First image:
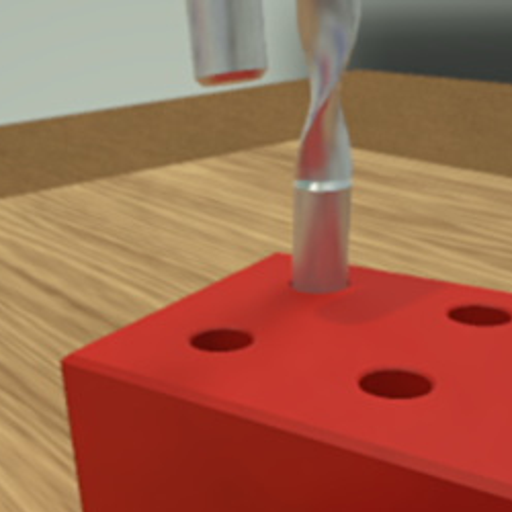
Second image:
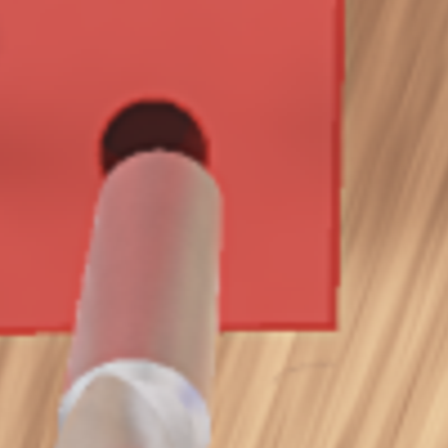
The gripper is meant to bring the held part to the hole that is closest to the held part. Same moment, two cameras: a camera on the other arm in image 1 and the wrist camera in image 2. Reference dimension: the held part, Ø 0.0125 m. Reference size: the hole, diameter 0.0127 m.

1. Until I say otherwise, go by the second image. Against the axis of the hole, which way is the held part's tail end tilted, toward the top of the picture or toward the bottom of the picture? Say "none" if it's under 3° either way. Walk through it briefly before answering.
Leading end at (160, 205)
50 mm back along its center line: (134, 427)
If it were straight, that would be at (195, 326)
The difference has a component of 103.2 px toward the bottom of the picture
At about 11.97 px/mm, that's 103.2 / 11.97 = 8.6 mm
Its tail end leans asin(8.6 / 50) = 10° that way, so its leading end points toward the top of the picture
Answer: down

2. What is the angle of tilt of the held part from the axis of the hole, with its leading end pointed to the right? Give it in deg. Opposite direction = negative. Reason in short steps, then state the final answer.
Leading end at (160, 205)
50 mm back along its center line: (134, 427)
If it were straight, that would be at (195, 326)
The difference has a component of 61.8 px to the left
At about 12.4 px/mm, that's 61.8 / 12.4 = 5.0 mm
Its tail end leans asin(5.0 / 50) = 6° that way, so its leading end points to the right
Answer: 6

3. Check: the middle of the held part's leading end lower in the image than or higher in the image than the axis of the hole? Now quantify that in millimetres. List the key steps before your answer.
Leading end at (160, 205), hole at (153, 153)
Gap along the axis ≈ 45.9 mm
Pushed straight in, it lands at (139, 130)
Its miss has a component of 22.7 px toward the top of the picture
Scale that way ≈ 8.25 px/mm
Offset = 22.7 / 8.25 = 2.8 mm
Answer: 2.8 mm higher
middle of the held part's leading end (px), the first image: (231, 82)
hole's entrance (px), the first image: (221, 338)
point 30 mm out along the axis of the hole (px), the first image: (216, 181)
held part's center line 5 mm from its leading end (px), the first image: (228, 49)
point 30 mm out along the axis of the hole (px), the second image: (168, 201)
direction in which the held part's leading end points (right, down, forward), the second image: [0.02, -0.47, 0.88]
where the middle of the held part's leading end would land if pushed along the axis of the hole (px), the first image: (237, 338)

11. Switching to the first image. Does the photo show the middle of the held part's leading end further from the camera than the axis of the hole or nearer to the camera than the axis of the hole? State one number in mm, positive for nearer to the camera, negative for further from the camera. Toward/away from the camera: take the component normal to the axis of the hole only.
0.3

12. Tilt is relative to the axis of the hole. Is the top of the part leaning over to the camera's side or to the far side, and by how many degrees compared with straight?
To the far side, 11 degrees.

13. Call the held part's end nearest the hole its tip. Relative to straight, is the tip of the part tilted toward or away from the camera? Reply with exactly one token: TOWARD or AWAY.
TOWARD
